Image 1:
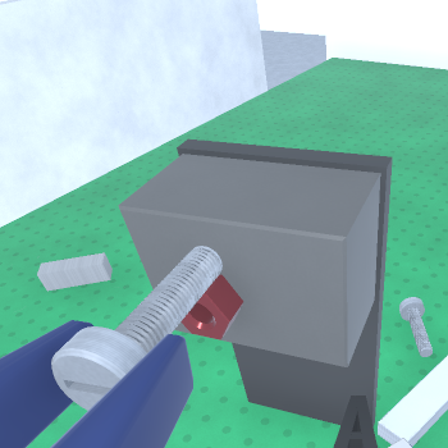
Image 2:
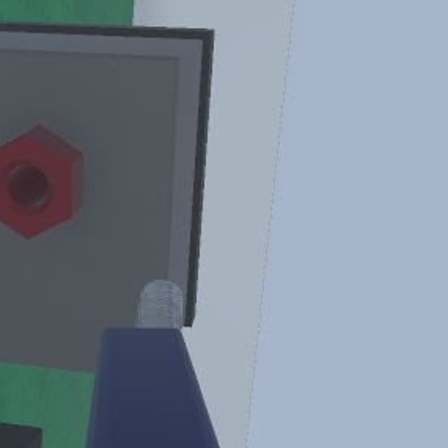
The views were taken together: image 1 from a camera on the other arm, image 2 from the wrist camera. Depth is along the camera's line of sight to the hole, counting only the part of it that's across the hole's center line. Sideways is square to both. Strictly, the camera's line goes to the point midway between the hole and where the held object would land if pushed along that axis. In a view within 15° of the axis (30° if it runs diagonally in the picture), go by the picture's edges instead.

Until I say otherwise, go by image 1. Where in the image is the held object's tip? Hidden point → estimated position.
(206, 261)
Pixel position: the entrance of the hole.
(198, 316)
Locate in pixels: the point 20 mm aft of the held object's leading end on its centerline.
(163, 310)
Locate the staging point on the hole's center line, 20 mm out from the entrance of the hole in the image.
(161, 364)
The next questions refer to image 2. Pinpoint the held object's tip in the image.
(161, 298)
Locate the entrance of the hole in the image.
(25, 188)
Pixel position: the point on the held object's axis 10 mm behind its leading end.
(158, 324)
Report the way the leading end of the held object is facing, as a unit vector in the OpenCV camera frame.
[0.11, -0.50, 0.86]
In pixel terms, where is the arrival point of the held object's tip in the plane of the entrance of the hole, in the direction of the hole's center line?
(169, 280)
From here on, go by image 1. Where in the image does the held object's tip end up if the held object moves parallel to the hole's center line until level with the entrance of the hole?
(225, 238)
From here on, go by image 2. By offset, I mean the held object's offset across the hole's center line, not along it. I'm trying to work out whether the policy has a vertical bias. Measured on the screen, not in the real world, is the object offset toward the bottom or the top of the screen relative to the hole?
Bottom
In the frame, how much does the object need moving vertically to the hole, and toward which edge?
16.4 mm, toward the top edge
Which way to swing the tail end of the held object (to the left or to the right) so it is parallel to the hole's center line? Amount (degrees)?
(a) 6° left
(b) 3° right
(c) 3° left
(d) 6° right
a
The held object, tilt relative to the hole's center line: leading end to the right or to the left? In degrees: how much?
6° left
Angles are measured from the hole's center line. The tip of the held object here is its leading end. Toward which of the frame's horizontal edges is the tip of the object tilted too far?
Toward the top edge
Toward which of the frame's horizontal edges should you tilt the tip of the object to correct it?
Toward the bottom edge
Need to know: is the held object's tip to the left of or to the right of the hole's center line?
Right
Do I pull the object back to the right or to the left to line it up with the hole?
left
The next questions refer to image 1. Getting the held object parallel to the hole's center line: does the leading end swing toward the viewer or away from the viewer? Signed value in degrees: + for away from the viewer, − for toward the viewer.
-8
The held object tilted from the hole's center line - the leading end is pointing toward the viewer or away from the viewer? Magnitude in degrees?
8° away
